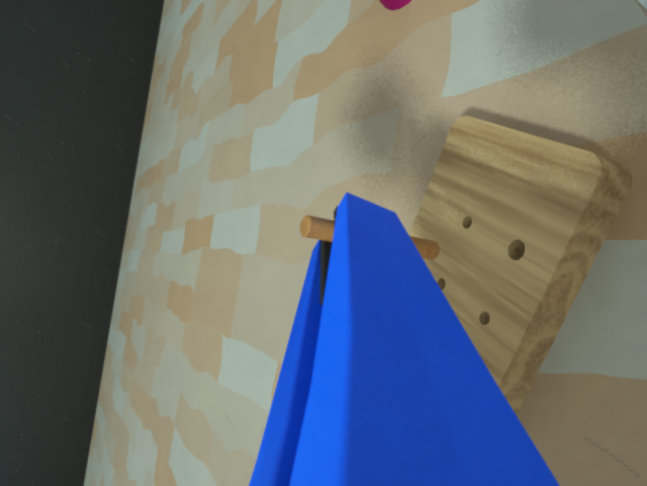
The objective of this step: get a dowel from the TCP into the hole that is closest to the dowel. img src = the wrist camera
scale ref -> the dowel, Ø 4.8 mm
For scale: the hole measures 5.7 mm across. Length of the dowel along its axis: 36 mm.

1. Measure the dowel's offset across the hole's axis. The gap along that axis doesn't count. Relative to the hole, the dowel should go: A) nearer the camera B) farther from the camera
B

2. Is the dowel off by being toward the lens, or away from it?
Toward the lens, 0.7 mm.

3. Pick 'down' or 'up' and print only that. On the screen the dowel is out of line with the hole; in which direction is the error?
down
